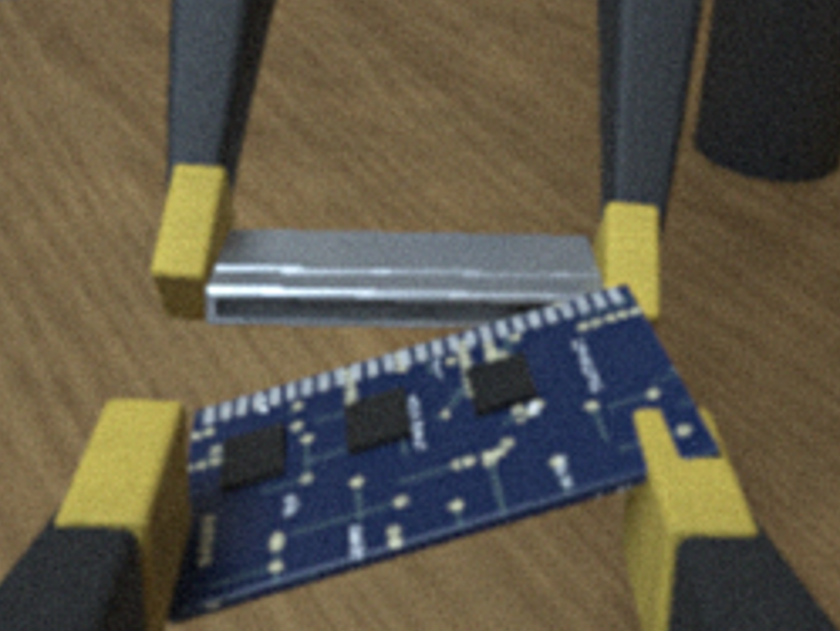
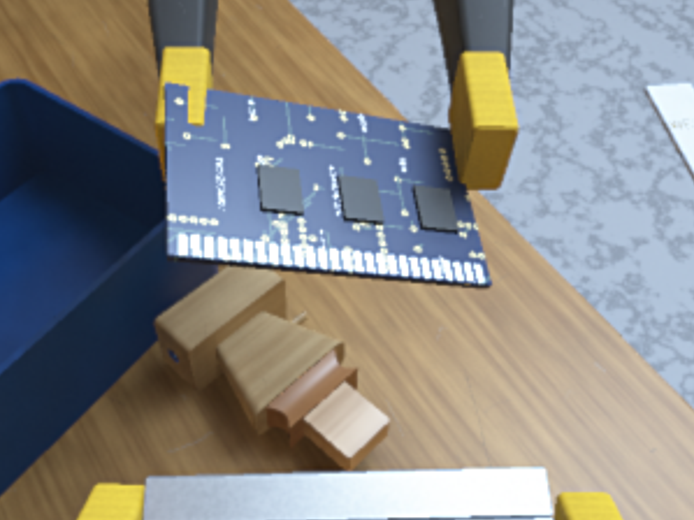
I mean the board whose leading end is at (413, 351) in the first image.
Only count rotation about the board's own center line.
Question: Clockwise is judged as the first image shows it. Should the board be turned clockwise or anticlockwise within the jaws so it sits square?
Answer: Clockwise
